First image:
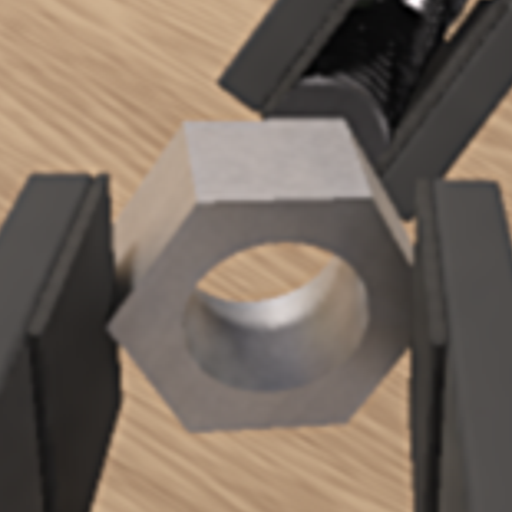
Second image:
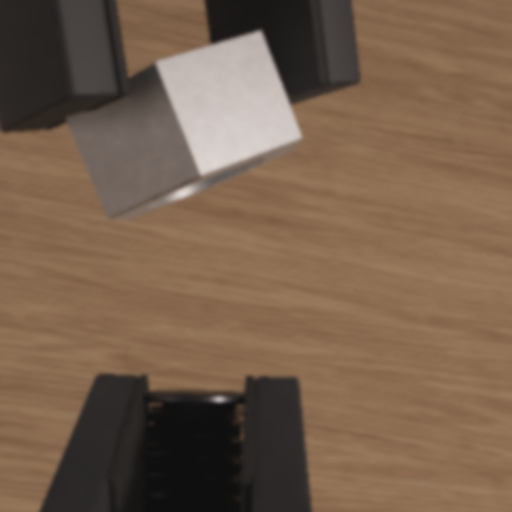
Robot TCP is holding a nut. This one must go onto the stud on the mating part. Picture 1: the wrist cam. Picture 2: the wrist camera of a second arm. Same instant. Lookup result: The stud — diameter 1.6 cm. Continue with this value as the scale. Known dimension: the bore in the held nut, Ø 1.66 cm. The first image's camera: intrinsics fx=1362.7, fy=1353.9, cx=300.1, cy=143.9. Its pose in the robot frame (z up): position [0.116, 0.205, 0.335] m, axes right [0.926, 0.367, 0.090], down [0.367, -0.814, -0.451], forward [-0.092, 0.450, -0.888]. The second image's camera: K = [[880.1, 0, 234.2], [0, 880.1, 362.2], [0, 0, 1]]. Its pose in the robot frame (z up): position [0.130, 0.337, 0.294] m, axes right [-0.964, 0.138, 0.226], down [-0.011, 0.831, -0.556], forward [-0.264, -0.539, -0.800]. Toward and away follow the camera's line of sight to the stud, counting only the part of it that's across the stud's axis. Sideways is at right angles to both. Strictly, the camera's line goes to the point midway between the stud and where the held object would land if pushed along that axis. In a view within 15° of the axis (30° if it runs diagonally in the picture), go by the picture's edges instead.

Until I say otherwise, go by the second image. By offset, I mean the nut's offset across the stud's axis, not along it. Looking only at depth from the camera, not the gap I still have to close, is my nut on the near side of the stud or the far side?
It's on the near side.
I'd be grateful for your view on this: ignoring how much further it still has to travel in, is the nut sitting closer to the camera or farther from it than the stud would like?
closer
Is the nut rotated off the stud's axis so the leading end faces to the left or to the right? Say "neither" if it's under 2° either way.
right
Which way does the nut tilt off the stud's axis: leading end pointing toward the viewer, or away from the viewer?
away
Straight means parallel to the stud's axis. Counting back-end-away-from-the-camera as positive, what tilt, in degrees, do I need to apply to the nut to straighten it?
7 degrees
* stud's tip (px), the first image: [323, 140]
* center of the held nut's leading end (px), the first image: [256, 233]
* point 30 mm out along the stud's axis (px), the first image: [249, 270]
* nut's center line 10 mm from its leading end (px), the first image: [270, 295]
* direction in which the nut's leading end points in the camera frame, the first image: [-0.16, -0.51, 0.85]
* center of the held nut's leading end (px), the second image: [207, 183]
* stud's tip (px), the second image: [194, 391]
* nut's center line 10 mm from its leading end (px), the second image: [177, 110]
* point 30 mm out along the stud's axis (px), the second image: [197, 165]
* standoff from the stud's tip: 27.3 mm
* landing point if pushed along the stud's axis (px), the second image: [204, 392]
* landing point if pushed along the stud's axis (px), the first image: [323, 120]
